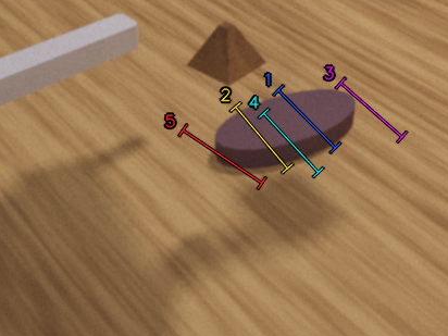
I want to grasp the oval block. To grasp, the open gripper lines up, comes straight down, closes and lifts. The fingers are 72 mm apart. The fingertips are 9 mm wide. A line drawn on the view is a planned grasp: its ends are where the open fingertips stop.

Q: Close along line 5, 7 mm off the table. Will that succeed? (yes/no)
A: no
